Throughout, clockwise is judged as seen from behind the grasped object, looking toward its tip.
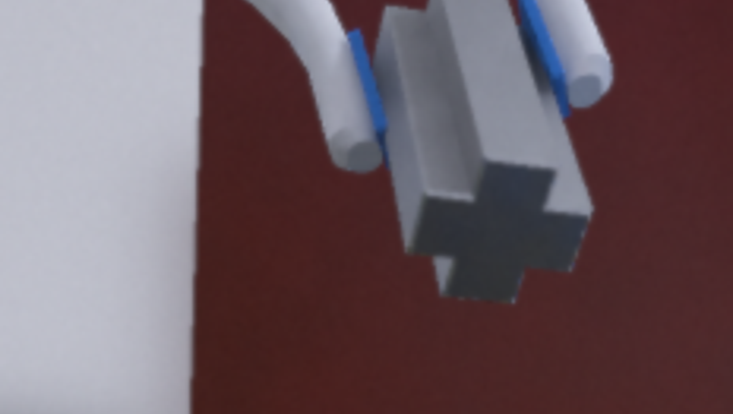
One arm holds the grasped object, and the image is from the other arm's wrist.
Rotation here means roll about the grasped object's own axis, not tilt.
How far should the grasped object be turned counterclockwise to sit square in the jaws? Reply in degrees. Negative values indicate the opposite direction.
-26
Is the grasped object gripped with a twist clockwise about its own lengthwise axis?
No
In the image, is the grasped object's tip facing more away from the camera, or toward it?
Toward
